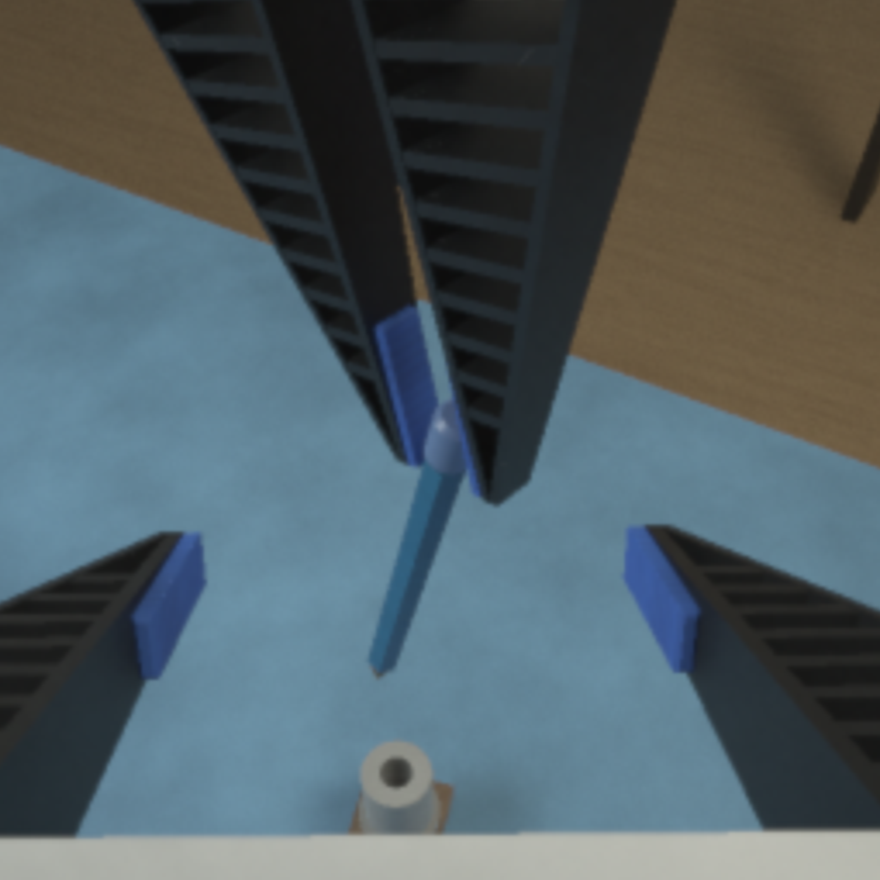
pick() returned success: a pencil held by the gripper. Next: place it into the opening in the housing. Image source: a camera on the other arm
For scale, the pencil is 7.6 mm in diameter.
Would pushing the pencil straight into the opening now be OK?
No. Swing the pencil's back end 9 degrees left and 11 degrees to the far side, pivoting on its leading end. Shift the pencil 3 mm right and 9 mm to the near side. Then push it straight in.
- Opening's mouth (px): (396,772)
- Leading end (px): (376,677)
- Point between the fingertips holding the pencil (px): (459,471)
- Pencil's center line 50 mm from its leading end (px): (406,586)
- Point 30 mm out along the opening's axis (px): (391,716)
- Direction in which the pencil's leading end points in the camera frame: [-0.13, 0.46, 0.88]
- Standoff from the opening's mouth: 32 mm
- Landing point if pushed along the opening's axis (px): (383,741)
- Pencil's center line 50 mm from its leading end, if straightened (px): (364,547)
